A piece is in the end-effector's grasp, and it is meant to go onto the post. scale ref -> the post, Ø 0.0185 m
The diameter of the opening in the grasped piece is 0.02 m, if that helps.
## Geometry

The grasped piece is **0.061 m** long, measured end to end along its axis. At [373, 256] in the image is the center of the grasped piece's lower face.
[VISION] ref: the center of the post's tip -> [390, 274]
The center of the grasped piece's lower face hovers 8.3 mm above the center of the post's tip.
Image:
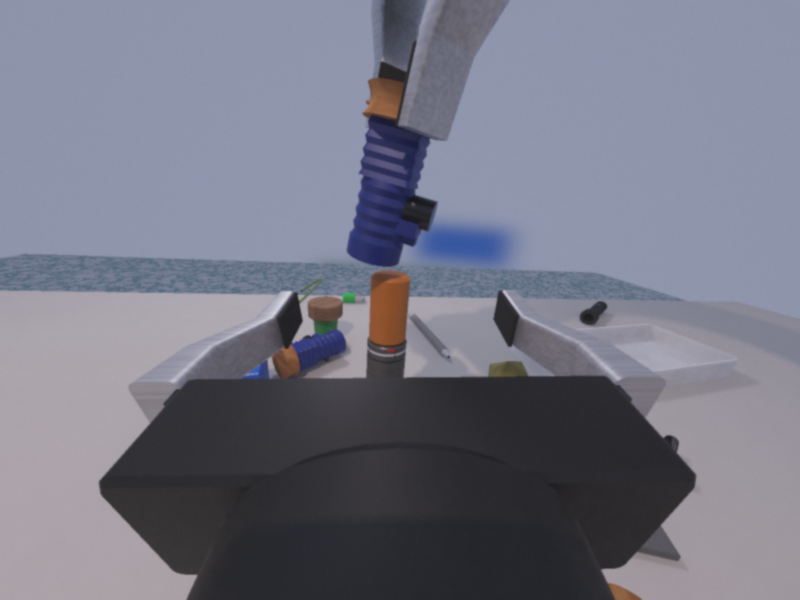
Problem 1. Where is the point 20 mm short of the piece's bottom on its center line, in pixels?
[383, 211]

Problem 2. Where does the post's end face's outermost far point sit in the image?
[390, 270]

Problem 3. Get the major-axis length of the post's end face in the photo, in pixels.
33 px

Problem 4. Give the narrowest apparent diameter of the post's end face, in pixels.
8 px

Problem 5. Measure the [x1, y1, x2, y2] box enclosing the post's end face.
[374, 270, 407, 278]

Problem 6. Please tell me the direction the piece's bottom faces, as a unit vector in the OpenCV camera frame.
[-0.25, 0.88, 0.41]

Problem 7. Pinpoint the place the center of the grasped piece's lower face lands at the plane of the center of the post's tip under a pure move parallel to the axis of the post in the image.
[372, 274]

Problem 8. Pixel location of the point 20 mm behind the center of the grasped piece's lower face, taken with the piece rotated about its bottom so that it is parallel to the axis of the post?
[374, 209]

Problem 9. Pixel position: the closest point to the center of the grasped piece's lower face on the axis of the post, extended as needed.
[391, 256]

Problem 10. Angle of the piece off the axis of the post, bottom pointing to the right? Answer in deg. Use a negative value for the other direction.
-11

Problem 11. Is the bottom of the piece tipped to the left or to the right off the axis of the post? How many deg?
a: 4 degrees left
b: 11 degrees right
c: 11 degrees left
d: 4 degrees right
c

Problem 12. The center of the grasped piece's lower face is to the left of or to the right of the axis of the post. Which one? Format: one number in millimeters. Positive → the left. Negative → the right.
9

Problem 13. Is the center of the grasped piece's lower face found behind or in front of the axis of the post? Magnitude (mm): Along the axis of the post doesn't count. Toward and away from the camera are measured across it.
In front, 2 mm

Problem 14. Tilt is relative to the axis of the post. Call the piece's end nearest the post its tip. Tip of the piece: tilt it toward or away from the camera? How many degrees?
Toward, 6°
